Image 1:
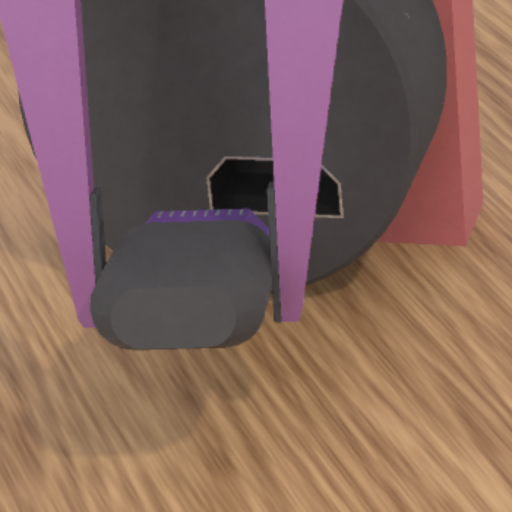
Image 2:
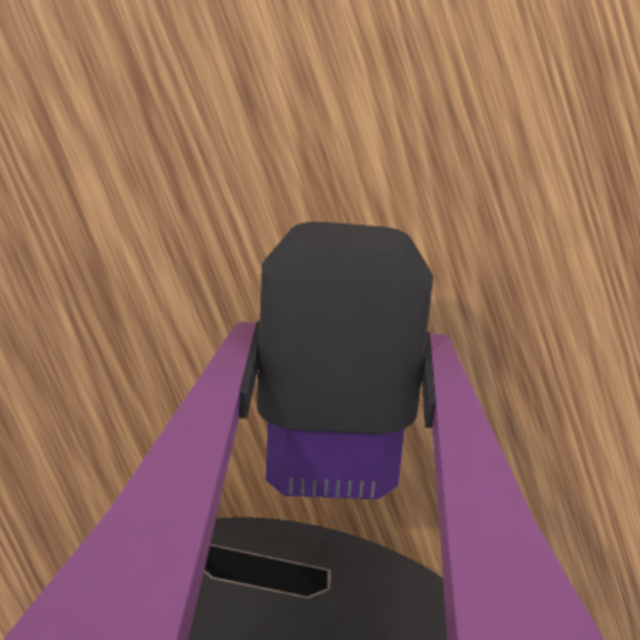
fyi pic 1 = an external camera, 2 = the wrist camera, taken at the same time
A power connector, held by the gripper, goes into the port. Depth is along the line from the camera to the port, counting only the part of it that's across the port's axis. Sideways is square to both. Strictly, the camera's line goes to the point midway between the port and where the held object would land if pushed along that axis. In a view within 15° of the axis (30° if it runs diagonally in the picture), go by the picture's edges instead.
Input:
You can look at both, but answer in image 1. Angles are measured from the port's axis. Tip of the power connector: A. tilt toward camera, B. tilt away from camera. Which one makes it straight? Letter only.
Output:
A
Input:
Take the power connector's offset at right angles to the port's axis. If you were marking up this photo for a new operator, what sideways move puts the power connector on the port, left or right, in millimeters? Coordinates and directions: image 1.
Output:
Right, 6 mm
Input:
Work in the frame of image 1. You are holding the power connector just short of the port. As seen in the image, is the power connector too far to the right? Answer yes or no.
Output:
No
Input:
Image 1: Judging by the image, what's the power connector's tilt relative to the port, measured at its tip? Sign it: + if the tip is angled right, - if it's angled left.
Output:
-3°
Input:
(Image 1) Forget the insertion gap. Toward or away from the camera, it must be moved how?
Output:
Toward the camera
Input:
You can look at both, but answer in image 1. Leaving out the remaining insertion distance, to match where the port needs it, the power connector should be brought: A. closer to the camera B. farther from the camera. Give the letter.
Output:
A
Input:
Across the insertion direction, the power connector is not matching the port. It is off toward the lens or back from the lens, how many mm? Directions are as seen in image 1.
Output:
Back from the lens, 4 mm.
